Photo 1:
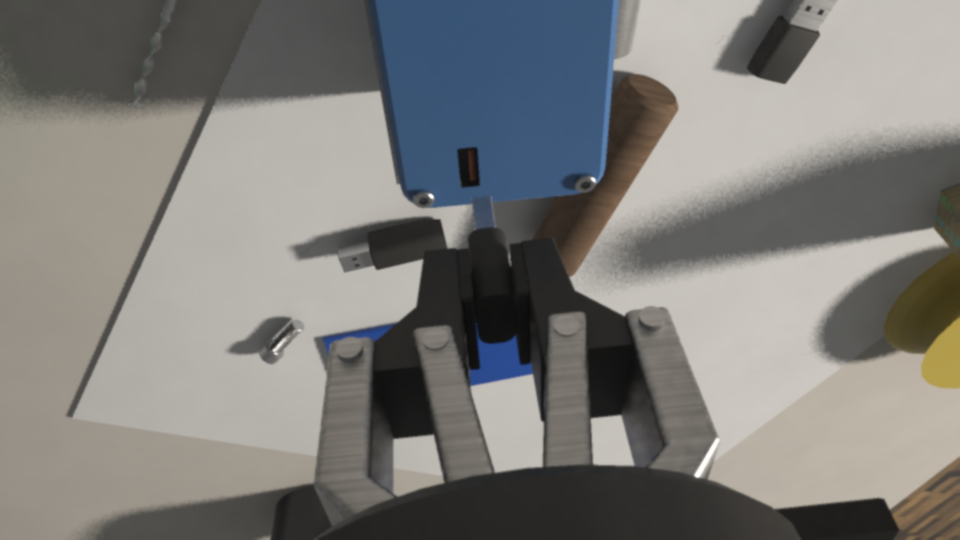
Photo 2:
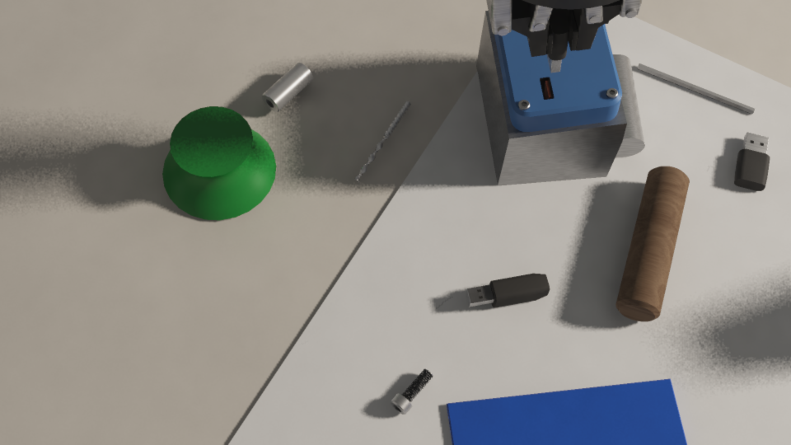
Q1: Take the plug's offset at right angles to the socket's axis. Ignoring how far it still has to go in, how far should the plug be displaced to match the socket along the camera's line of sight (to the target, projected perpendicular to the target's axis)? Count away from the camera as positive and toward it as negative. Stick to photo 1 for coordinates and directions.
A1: +1.2 mm
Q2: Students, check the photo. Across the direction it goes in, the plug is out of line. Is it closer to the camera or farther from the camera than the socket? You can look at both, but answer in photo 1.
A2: Closer
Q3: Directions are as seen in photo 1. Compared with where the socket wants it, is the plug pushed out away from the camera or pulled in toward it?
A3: Pulled in
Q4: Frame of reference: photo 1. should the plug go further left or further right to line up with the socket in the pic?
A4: further left
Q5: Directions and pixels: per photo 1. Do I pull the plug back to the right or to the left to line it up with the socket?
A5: left
